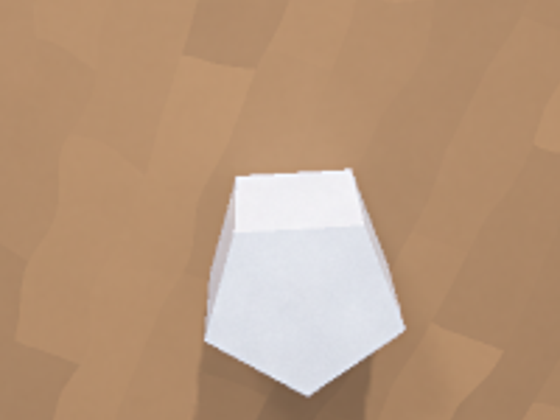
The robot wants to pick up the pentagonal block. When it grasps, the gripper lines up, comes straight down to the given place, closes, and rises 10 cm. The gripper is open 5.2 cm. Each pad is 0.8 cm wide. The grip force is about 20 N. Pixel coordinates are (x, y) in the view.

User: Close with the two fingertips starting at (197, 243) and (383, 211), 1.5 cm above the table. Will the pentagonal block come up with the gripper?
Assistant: Yes.
